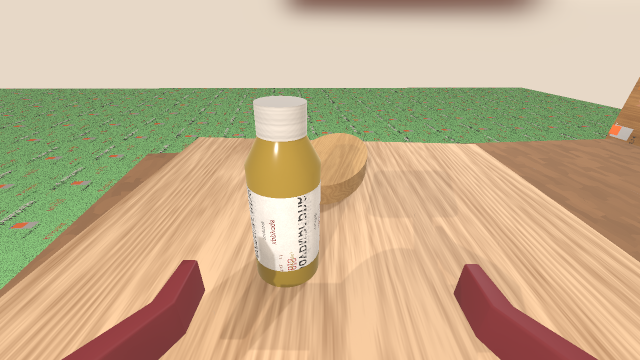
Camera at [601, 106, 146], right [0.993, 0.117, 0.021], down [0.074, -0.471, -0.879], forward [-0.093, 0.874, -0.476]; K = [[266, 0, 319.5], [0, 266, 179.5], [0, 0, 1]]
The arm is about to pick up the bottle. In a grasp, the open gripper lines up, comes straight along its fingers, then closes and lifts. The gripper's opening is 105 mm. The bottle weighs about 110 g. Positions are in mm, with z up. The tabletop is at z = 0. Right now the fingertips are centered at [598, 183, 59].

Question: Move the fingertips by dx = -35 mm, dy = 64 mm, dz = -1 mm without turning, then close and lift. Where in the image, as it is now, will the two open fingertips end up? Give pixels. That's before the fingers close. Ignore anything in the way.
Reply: [201, 192] and [367, 194]

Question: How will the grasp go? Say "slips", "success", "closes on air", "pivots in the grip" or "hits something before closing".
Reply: success

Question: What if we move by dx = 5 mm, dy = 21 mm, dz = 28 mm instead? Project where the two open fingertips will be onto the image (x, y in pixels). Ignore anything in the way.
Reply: [226, 191] and [472, 195]

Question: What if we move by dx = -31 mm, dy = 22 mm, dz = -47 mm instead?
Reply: [185, 298] and [367, 300]

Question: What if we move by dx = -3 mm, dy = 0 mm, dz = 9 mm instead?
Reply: [189, 260] and [456, 264]

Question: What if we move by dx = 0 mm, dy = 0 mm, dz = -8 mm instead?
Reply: [205, 289] and [453, 293]

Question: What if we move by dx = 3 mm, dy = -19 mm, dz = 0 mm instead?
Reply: [182, 321] and [487, 325]

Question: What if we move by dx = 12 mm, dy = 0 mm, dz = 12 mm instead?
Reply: [225, 258] and [498, 262]

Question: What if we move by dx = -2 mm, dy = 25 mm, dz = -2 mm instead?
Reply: [225, 238] and [436, 241]

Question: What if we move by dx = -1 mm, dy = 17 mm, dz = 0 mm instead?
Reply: [219, 246] and [444, 249]
